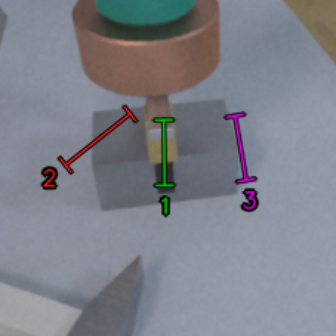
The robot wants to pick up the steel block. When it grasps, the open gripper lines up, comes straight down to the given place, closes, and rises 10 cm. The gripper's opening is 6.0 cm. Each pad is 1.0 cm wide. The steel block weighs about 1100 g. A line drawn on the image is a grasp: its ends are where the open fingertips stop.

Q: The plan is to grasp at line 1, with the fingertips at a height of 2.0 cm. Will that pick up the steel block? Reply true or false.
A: true
